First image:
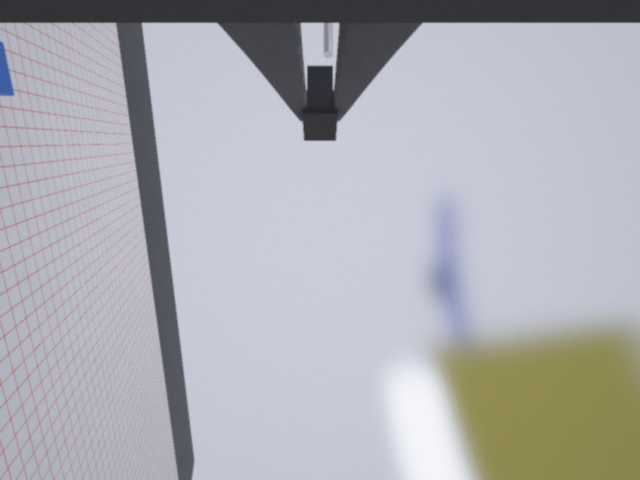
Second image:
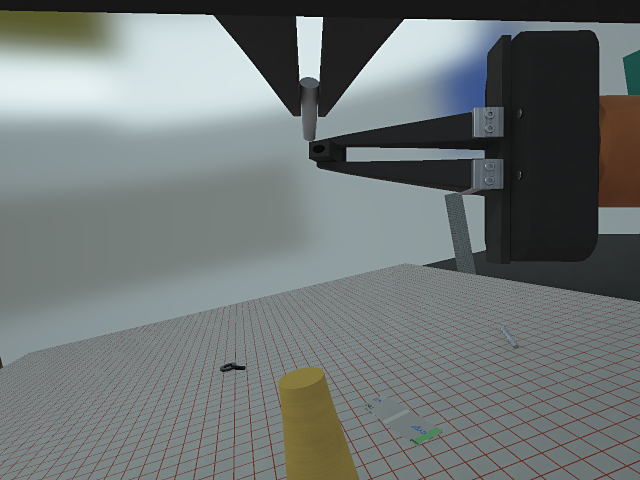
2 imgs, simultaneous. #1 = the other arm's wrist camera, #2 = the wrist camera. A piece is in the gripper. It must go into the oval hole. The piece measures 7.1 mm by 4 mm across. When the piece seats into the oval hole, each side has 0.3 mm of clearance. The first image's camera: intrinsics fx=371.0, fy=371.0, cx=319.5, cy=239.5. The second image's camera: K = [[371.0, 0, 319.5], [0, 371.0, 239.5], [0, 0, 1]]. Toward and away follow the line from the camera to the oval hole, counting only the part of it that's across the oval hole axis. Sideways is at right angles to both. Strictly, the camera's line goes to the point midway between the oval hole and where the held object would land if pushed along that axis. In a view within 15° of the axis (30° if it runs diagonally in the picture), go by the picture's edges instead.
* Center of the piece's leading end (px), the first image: (328,54)
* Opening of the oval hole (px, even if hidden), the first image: (320,77)
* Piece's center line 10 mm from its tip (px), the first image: (328,30)
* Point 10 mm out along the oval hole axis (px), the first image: (320,59)
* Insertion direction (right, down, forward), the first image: [0.00, 0.93, -0.37]
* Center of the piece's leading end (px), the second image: (309,137)
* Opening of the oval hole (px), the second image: (318,148)
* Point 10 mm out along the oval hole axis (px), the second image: (311,144)
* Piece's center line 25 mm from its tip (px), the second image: (309,123)
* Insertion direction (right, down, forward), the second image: [0.41, 0.00, 0.91]
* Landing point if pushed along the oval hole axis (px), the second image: (318,142)
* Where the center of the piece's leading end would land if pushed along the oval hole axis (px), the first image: (328,77)

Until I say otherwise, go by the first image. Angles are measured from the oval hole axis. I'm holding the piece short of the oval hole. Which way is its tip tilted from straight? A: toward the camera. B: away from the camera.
B

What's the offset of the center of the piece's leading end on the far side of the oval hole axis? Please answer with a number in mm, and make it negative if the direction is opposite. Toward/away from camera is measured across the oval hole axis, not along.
0
